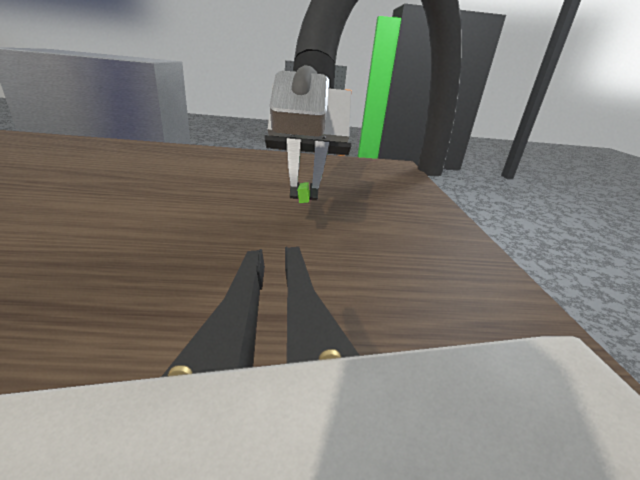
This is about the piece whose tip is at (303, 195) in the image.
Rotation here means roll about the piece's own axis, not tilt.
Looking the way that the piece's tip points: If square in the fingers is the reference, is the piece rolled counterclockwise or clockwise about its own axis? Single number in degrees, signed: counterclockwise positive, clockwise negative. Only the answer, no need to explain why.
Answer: -11
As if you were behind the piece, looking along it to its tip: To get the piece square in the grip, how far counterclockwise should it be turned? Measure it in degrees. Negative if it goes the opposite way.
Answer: 11
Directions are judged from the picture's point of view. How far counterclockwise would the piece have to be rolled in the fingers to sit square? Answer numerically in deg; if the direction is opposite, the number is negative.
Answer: -11
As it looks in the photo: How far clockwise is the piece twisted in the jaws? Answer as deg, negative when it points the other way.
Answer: -11
